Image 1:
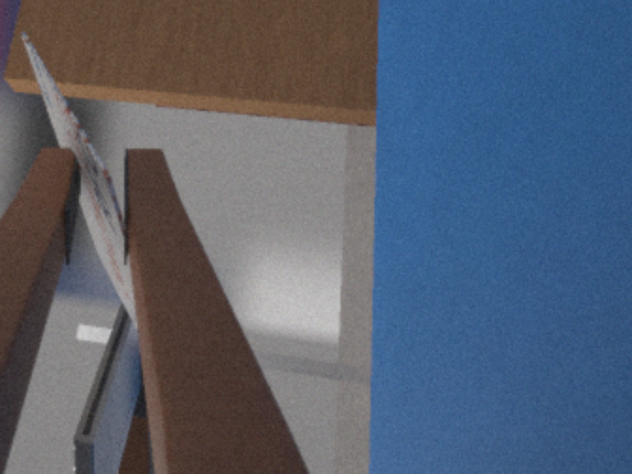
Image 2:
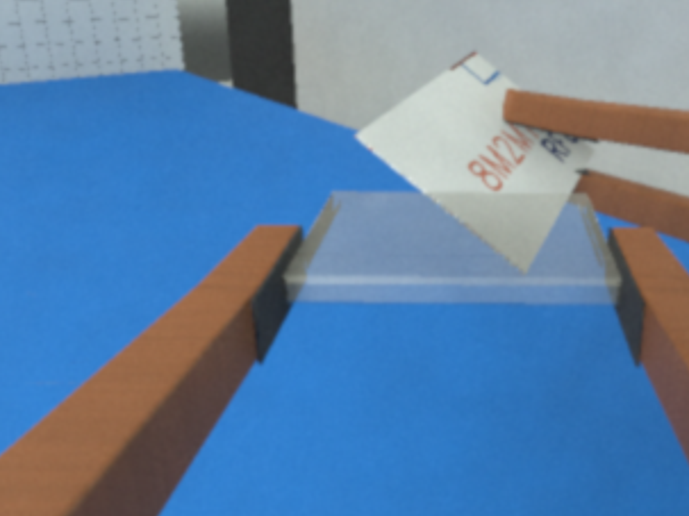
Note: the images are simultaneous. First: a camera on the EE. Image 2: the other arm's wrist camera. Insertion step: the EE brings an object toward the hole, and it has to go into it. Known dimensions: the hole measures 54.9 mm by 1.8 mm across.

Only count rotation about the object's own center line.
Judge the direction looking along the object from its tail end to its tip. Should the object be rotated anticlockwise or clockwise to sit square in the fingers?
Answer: clockwise
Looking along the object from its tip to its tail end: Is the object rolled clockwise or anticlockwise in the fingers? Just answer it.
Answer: clockwise
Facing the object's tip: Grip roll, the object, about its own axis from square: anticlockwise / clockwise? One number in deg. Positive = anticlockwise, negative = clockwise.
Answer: -23.8
